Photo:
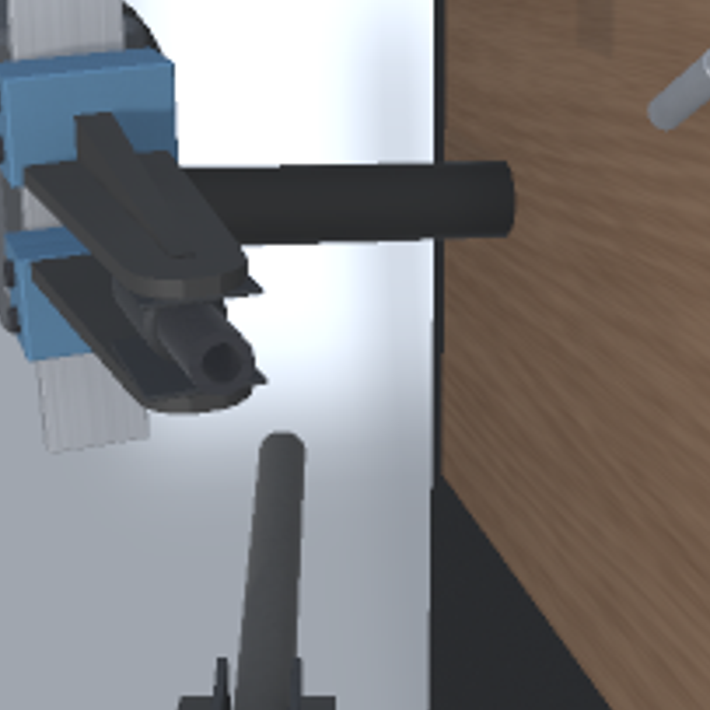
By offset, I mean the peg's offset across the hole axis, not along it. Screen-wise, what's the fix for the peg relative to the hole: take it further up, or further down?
Take it further up on the screen.
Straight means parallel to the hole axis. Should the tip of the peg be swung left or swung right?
It should be swung left.
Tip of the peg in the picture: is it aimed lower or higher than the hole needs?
higher
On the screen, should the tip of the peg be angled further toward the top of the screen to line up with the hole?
No
